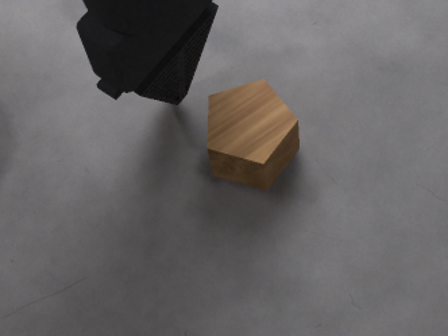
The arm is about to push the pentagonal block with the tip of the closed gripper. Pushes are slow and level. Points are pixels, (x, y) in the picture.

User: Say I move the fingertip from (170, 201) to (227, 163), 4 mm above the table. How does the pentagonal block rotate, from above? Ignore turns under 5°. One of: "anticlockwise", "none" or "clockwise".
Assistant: none
